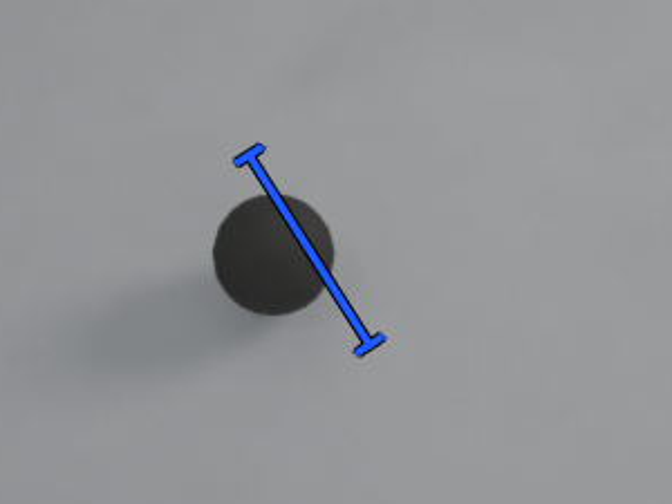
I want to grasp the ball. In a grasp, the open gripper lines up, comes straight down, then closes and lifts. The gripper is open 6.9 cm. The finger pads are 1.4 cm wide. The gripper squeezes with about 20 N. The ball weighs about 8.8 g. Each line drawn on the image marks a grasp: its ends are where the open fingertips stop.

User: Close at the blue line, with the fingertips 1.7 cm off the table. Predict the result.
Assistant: It's held firmly, and lifts cleanly.
